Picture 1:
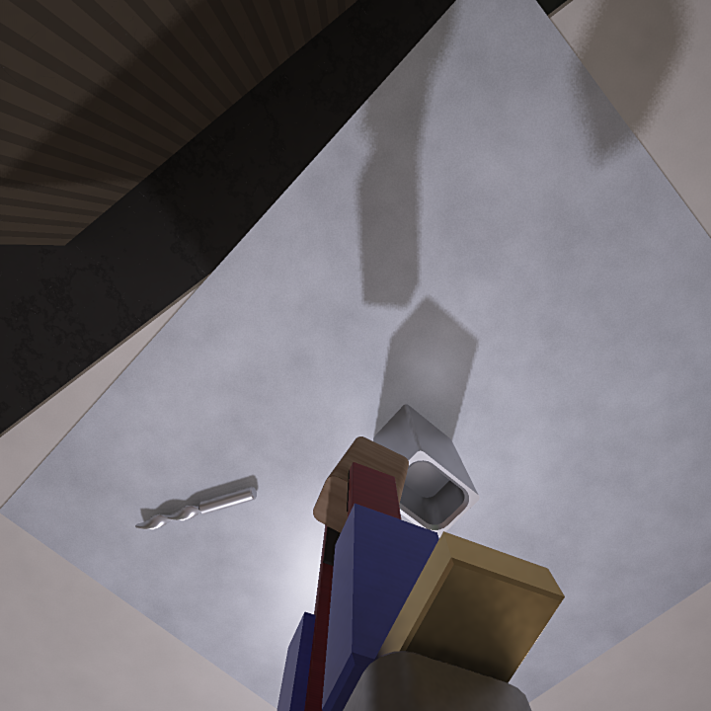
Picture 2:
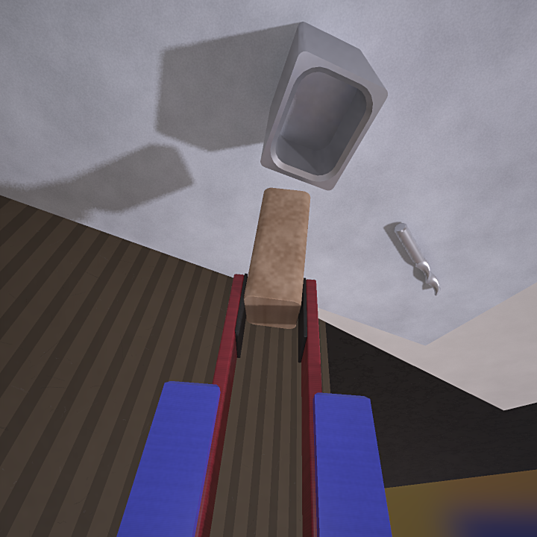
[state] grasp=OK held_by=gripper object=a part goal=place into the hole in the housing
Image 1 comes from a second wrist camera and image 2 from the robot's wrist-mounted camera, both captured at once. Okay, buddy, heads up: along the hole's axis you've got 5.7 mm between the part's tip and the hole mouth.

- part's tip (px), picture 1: (376, 464)
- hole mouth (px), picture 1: (428, 496)
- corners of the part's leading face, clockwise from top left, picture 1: (357, 433), (411, 459), (395, 494), (342, 468)
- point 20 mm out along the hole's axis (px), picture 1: (436, 522)
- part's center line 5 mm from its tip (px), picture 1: (374, 468)
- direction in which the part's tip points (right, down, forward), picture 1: [0.21, -0.11, 0.97]
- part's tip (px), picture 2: (285, 211)
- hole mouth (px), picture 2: (318, 131)
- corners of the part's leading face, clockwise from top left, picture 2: (263, 186), (311, 191), (303, 233), (263, 228)
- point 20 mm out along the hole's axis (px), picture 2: (321, 156)
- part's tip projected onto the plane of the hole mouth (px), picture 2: (285, 204)
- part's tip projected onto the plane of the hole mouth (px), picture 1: (375, 458)
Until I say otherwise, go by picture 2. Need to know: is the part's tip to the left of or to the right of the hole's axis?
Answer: left
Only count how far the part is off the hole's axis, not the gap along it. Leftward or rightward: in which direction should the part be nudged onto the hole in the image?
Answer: Rightward
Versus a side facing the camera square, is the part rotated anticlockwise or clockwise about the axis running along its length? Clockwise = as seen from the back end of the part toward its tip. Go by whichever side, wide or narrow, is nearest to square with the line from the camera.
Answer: anticlockwise
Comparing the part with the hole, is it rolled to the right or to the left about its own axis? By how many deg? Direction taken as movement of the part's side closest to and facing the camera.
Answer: left, 18°
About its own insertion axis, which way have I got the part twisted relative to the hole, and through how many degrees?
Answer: Counterclockwise, through 18 degrees.
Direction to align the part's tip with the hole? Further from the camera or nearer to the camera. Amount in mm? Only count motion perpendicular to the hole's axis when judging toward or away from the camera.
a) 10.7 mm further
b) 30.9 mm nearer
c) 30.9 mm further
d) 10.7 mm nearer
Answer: b
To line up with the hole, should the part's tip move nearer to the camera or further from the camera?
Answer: nearer
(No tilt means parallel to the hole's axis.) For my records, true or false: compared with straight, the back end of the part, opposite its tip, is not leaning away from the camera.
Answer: False
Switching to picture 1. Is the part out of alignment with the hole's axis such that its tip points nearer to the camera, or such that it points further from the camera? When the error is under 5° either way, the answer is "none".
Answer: further
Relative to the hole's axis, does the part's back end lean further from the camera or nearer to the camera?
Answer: nearer
